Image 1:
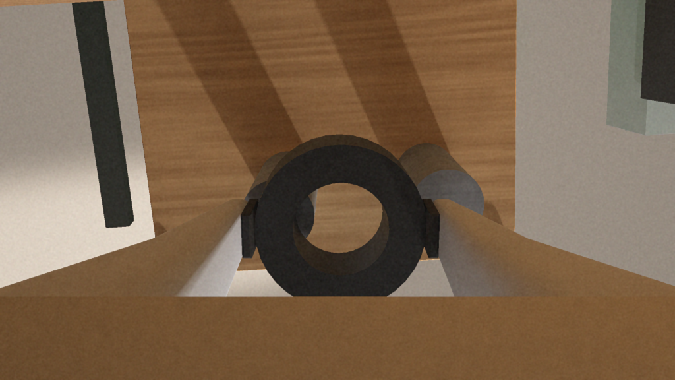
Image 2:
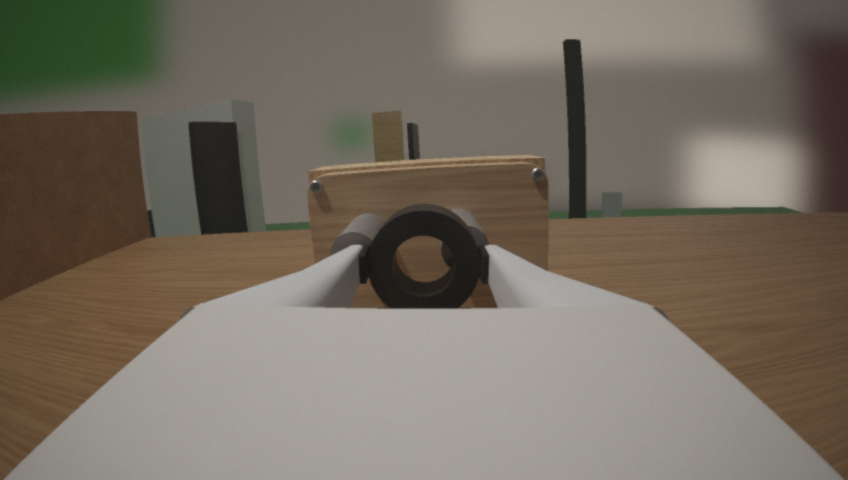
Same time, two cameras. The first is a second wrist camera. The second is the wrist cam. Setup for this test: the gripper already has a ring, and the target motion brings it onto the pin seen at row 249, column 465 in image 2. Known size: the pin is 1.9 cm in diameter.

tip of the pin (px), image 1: [277, 215]
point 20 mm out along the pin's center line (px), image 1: [270, 239]
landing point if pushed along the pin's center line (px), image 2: [424, 253]
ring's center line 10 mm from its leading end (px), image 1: [340, 222]
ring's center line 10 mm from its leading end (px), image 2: [424, 262]
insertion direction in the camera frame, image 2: [0.01, -0.24, 0.97]
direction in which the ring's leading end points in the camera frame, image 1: [-0.03, -0.24, 0.97]
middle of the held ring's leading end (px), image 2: [424, 254]
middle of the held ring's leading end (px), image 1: [339, 211]
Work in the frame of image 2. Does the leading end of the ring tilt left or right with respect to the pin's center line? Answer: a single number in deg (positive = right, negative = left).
1.3
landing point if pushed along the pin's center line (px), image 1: [338, 209]
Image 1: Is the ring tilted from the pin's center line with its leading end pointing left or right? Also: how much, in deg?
1.3° left
